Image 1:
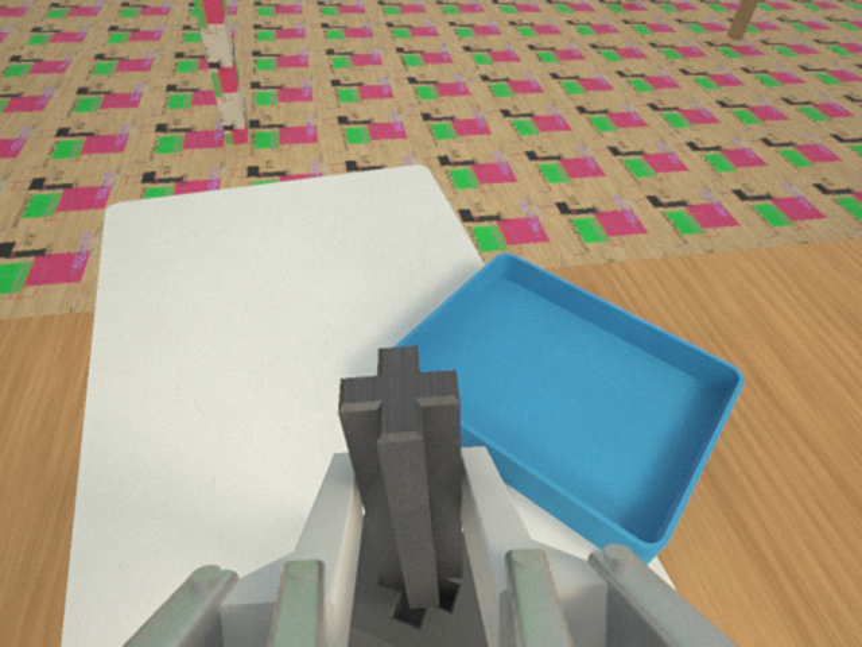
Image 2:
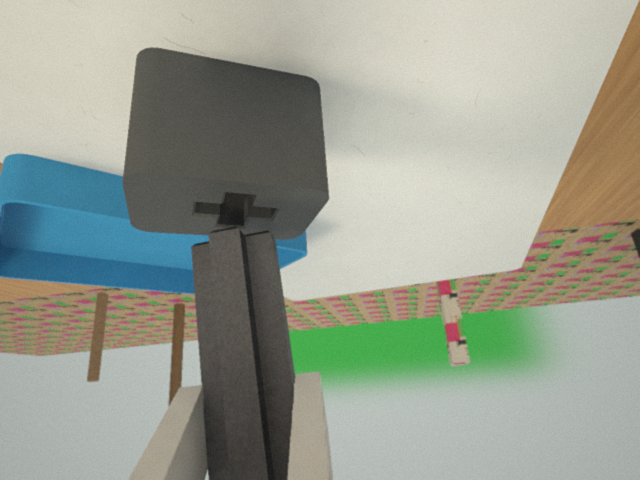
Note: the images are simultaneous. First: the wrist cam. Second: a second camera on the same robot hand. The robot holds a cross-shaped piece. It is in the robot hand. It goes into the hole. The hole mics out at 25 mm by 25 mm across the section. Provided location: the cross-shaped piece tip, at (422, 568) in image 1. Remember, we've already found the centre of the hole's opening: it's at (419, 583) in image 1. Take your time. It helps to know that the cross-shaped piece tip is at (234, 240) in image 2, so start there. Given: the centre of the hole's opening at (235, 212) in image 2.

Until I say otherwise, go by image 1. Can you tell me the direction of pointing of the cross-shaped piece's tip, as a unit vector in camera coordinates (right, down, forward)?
[0.04, 0.71, 0.70]

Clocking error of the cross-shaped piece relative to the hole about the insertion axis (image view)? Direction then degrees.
CCW 23 deg

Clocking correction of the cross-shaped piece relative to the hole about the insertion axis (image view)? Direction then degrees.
CW 23 deg

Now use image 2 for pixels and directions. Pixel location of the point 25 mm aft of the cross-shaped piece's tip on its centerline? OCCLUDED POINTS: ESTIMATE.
(243, 319)

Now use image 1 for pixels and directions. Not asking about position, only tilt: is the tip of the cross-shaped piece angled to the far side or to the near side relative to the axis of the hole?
near side

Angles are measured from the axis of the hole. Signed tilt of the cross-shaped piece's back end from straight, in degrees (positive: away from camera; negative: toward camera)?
+2°

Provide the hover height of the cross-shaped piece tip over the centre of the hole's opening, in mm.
8.9

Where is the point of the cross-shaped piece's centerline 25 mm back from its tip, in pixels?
(418, 533)

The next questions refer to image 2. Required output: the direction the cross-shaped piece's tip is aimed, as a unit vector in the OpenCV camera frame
[-0.17, -0.94, 0.31]

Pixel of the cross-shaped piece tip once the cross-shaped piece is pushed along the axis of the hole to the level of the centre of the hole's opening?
(234, 214)

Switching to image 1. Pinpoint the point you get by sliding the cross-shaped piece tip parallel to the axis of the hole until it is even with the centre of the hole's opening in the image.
(421, 577)

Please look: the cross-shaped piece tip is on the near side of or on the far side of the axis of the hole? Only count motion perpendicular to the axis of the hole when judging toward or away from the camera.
far side

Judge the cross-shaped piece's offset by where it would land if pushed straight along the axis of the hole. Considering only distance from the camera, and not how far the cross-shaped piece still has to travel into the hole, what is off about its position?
It is too far from the camera

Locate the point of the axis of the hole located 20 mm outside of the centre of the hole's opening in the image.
(421, 560)

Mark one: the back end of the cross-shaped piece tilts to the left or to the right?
left

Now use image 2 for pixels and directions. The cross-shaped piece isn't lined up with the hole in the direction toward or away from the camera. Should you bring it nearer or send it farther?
Nearer
